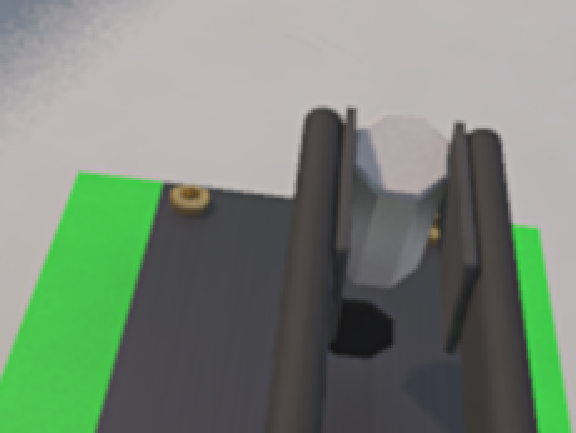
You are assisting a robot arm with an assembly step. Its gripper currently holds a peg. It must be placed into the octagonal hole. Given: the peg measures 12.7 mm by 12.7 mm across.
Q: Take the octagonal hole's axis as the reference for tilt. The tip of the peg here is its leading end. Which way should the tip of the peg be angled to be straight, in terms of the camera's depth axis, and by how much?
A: Toward the camera, 24°
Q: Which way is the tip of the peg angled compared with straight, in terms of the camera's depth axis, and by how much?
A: Away from the camera, 24°
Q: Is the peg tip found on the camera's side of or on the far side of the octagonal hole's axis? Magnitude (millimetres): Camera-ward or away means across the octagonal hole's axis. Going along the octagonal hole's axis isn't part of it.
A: 0.8 mm to the camera's side
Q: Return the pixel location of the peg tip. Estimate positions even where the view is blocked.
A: (374, 248)
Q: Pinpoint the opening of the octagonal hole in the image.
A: (353, 327)
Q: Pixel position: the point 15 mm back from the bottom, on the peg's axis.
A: (388, 199)
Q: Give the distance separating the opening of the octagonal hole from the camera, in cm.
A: 19.1 cm
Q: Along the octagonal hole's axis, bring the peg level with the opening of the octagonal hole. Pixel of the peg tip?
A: (359, 332)
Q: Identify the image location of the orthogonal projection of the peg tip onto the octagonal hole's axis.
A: (368, 243)
